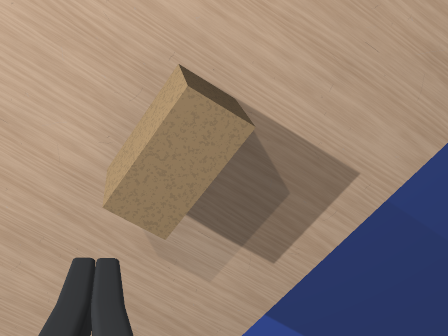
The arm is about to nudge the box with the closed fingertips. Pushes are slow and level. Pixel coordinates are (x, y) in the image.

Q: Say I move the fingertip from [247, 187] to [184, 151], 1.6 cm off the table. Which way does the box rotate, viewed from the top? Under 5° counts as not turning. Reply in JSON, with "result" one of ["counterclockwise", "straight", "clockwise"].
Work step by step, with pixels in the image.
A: In the image, it goes mostly left.
The center of mass is at [171, 150]. Projected to the push's height, it's at [170, 143].
The push's line passes through the center of mass.
Pushing left, through the center of mass, slides it with almost no turn.
Answer: {"result": "straight"}
